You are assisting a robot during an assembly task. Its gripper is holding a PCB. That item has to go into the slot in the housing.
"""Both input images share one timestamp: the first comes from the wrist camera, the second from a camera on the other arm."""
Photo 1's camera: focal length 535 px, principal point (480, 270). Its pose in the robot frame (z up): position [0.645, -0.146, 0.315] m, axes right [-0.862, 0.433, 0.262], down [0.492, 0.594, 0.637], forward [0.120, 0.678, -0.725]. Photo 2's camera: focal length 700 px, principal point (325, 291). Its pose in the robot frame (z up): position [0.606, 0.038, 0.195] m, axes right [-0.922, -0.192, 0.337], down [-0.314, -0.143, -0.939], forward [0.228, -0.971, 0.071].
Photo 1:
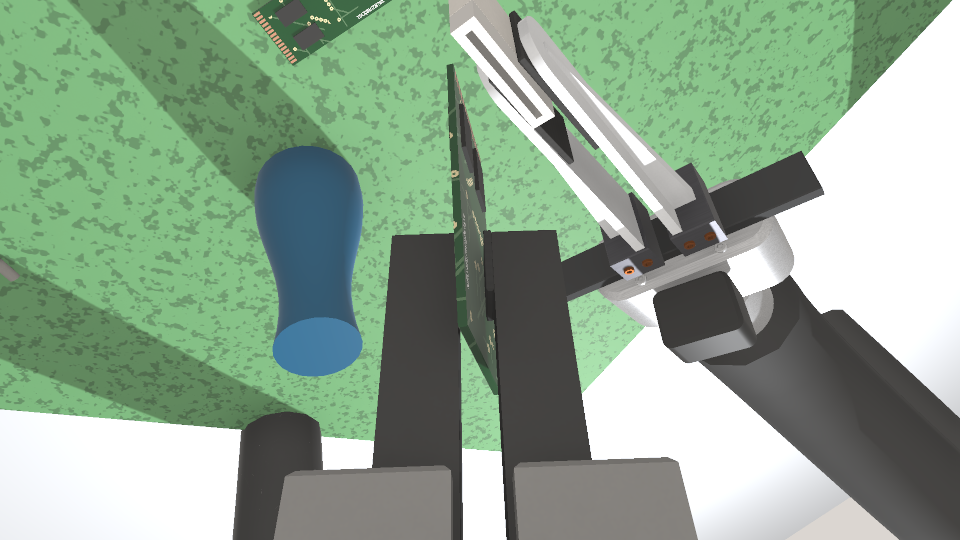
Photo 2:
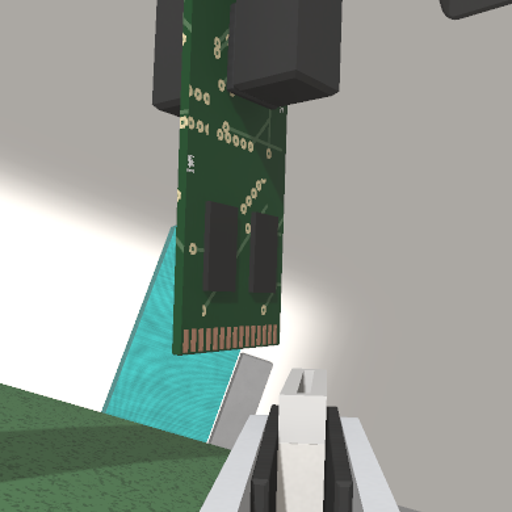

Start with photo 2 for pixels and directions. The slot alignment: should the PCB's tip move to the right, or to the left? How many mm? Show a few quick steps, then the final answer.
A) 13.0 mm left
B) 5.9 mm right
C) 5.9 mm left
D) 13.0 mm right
Tip at (231, 349), slot at (306, 380)
Gap along the axis ≈ 4.8 mm
Pushed straight in, it lands at (230, 377)
Its miss has a component of 75.8 px to the left
Scale that way ≈ 5.82 px/mm
Offset = 75.8 / 5.82 = 13.0 mm
=> D

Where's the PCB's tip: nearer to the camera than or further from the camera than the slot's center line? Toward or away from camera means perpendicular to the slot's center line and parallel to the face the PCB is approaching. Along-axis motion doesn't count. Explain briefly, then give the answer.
Photo 2: tip at (231, 349), slot at (306, 380)
Photo 1: tip at (465, 115), slot at (506, 78)
Let g be the gap along the axis, d the offset away from photo 2's camera, and s the offset to the right in photo 2
s ≈ -13.0 mm
In photo 2 it looks 4.8 mm out along the axis: 0.99 g + 0.12 d + 0.01 s = 4.8
In photo 1 it looks 7.2 mm out along the axis: 0.59 g - 0.68 d - 0.43 s = 7.2
Solving: g = 4.8 mm, d = 1.8 mm
=> further

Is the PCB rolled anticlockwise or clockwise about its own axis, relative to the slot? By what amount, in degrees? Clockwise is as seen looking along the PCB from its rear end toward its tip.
25° clockwise

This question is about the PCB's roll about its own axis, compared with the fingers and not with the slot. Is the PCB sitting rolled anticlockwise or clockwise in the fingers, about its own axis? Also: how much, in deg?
11° anticlockwise
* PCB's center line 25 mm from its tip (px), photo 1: (470, 186)
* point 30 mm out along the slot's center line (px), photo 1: (519, 162)
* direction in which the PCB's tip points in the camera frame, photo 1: [-0.06, -0.82, 0.57]
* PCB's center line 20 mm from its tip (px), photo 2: (235, 234)
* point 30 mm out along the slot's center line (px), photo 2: (312, 205)
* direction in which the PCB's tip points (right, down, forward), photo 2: [-0.03, 1.00, 0.00]
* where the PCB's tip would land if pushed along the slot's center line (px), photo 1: (464, 103)

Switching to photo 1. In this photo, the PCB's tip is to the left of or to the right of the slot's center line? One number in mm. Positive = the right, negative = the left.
-11.6
